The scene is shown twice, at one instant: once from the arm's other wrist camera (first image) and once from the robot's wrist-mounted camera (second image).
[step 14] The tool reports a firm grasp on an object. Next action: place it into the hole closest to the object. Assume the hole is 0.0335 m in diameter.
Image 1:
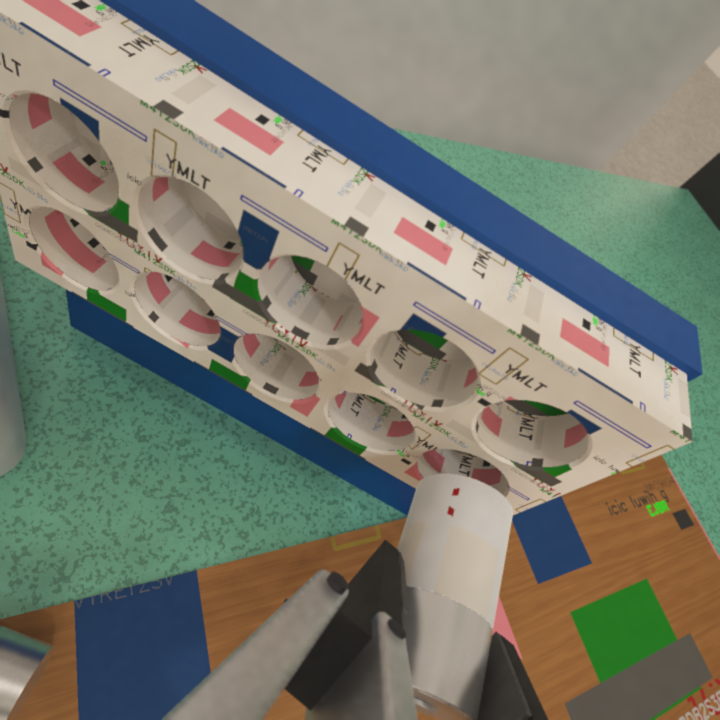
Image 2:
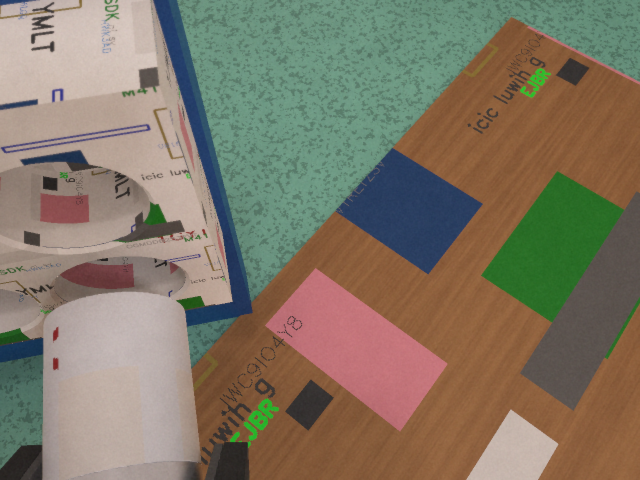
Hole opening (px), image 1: (460, 478)
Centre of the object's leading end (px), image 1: (463, 500)
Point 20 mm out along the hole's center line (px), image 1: (447, 527)
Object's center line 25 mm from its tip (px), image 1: (446, 570)
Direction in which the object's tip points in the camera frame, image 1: [0.35, -0.70, 0.62]
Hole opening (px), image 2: (122, 287)
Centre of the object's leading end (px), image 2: (117, 319)
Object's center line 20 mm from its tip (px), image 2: (121, 398)
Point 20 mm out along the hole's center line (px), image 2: (126, 359)
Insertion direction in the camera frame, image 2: [-0.20, -0.87, 0.45]
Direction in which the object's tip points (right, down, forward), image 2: [-0.20, -0.87, 0.45]
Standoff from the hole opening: 11.6 mm
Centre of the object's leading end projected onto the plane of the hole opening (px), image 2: (114, 277)
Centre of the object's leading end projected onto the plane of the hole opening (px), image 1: (470, 472)
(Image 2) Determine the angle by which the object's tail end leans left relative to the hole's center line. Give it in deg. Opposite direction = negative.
0
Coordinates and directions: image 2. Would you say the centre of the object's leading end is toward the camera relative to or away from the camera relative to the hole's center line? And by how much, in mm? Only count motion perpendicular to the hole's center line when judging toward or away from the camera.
6.7 mm toward
